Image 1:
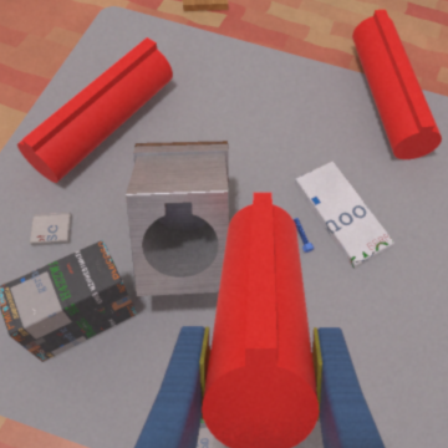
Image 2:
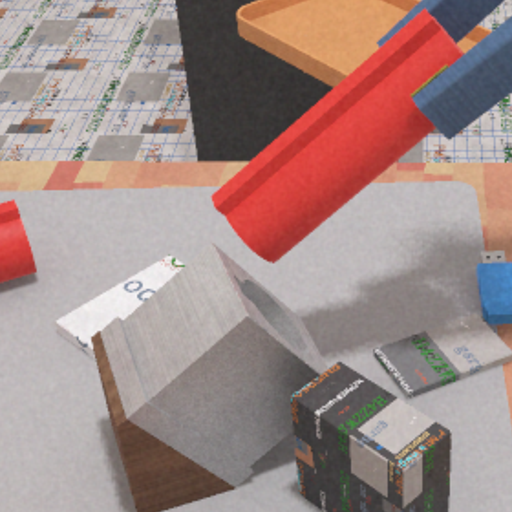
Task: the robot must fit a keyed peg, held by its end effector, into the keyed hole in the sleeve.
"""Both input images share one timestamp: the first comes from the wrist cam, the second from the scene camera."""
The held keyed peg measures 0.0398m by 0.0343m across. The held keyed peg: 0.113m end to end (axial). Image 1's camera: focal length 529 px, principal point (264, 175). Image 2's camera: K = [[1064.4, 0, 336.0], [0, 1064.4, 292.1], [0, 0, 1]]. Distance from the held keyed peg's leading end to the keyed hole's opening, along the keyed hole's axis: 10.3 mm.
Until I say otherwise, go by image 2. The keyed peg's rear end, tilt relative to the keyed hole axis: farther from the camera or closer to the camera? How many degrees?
7° closer

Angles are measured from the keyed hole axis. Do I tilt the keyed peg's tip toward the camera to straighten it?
Yes.

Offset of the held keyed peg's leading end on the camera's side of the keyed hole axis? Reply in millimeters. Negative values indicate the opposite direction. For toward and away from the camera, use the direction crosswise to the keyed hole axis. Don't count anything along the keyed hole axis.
-26

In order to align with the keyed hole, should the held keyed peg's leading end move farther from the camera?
No

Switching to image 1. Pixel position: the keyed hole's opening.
(180, 245)

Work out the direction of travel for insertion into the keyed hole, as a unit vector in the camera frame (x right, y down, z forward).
[-0.10, -0.41, 0.91]

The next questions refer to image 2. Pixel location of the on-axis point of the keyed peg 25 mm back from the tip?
(293, 193)

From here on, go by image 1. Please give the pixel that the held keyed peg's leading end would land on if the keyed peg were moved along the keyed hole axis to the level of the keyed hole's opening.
(260, 224)

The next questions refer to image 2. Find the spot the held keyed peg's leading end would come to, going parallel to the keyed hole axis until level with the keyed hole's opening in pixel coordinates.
(231, 246)

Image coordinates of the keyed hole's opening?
(276, 316)

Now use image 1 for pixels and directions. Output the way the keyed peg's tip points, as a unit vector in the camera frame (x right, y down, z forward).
[0.00, -0.35, 0.94]

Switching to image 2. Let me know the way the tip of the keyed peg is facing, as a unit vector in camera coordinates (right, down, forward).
[-0.75, 0.61, 0.26]

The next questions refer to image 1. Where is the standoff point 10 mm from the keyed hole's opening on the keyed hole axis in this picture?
(179, 256)

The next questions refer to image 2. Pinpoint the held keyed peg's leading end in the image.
(249, 230)

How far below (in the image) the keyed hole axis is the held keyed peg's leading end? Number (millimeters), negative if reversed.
-34

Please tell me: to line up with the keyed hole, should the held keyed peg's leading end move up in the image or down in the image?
Down

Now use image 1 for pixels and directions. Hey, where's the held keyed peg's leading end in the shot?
(262, 234)
